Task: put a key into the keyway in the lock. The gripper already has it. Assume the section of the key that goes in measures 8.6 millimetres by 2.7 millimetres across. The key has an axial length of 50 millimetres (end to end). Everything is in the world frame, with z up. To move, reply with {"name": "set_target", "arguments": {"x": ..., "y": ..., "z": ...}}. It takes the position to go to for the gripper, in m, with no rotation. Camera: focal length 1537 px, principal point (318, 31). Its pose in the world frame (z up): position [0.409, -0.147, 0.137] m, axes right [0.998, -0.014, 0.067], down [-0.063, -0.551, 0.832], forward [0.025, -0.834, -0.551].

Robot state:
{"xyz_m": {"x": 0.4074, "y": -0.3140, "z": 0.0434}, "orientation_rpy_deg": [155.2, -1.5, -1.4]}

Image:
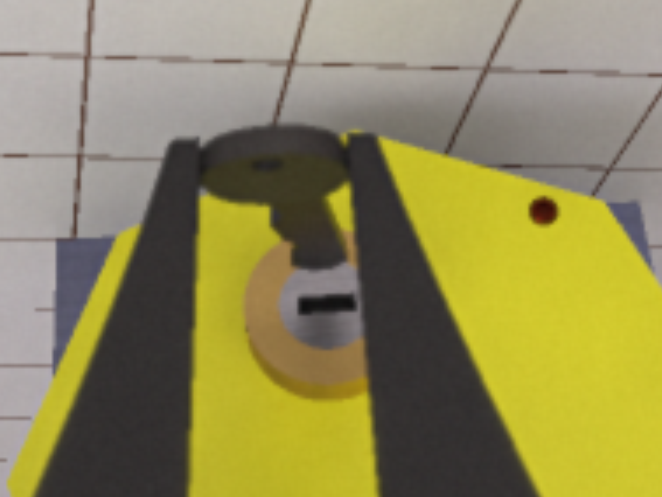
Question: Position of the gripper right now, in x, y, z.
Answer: {"x": 0.4074, "y": -0.3140, "z": 0.0434}

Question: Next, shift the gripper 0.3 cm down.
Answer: {"name": "set_target", "arguments": {"x": 0.4074, "y": -0.3140, "z": 0.0404}}

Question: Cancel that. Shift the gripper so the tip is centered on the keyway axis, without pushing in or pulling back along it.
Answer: {"name": "set_target", "arguments": {"x": 0.4080, "y": -0.3140, "z": 0.0456}}

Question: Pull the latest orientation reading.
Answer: [155.2, -1.5, -1.4]
